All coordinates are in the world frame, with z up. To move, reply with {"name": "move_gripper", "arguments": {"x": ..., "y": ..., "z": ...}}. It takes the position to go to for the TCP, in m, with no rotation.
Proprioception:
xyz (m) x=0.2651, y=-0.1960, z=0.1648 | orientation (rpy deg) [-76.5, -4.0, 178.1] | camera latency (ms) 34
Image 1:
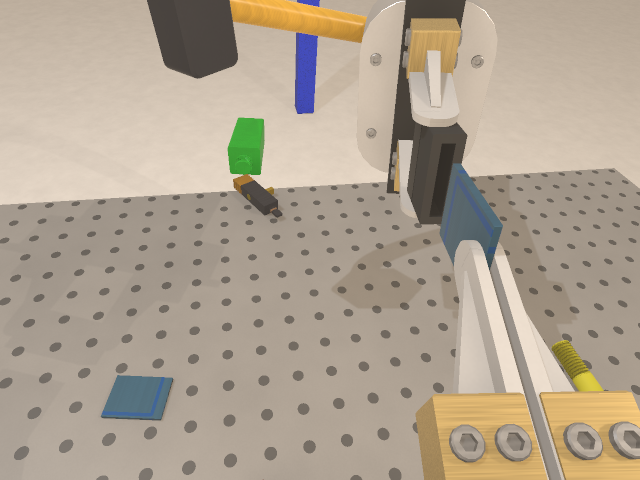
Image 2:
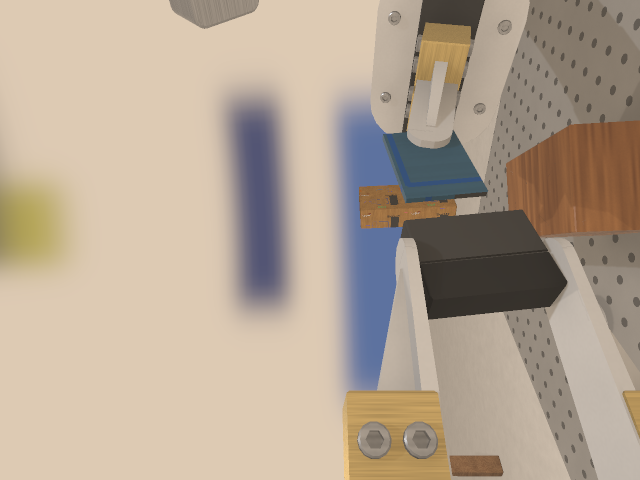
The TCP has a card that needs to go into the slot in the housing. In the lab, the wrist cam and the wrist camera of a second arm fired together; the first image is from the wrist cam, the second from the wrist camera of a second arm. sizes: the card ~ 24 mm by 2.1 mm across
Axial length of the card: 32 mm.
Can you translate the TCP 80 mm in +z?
{"name": "move_gripper", "arguments": {"x": 0.2651, "y": -0.1960, "z": 0.2448}}

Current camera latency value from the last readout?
34 ms
